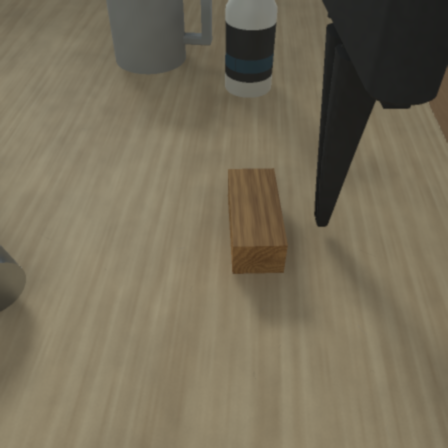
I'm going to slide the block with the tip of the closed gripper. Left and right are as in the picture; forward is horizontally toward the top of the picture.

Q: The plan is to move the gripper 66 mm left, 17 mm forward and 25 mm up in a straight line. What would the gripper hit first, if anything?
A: The block
